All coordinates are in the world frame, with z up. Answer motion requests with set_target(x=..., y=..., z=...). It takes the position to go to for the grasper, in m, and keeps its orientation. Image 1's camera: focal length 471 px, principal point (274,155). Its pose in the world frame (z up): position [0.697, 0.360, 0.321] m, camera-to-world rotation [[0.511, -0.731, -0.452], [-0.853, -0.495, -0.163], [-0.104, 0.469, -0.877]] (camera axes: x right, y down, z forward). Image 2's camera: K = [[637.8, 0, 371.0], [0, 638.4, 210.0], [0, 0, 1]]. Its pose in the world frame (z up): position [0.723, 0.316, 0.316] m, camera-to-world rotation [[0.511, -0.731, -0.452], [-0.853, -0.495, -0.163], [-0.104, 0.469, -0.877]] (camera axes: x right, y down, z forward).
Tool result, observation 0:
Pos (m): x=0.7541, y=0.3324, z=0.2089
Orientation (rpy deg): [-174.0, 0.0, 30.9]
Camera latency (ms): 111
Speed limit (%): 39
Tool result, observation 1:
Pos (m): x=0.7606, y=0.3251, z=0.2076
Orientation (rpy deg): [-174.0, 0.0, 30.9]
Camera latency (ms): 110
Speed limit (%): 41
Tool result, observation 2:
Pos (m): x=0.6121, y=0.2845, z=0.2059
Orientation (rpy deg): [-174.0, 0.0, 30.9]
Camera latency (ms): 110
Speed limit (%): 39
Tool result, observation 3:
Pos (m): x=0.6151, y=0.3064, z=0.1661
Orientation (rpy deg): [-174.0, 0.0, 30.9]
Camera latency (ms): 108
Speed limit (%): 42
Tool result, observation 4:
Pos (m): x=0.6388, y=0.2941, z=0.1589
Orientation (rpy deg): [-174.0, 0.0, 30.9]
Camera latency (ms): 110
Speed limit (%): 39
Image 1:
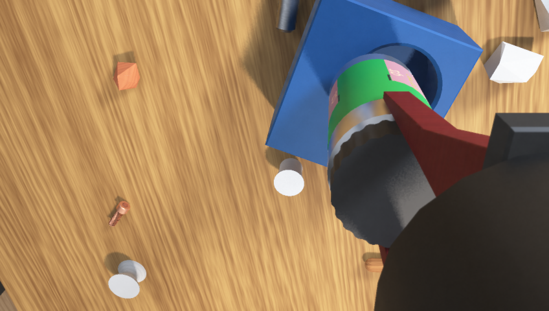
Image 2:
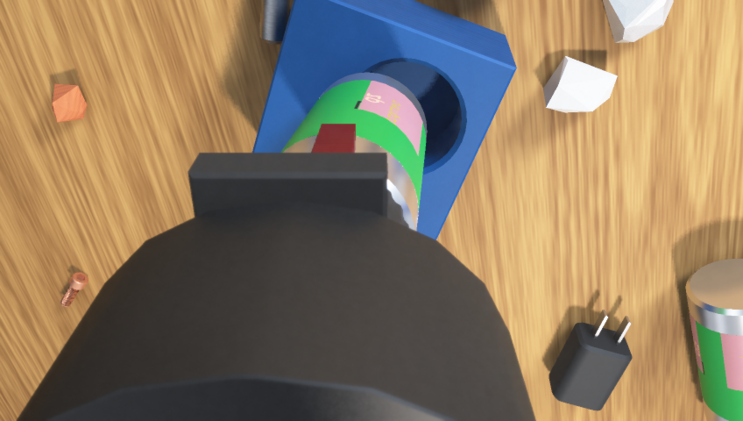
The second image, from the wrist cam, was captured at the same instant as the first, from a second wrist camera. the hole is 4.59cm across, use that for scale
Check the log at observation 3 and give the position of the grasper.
x=0.6151, y=0.3064, z=0.1661
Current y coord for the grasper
0.2941
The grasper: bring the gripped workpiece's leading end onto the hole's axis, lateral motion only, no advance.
set_target(x=0.6452, y=0.2834, z=0.1589)
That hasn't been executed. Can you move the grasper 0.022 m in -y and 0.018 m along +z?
set_target(x=0.6388, y=0.2721, z=0.1769)
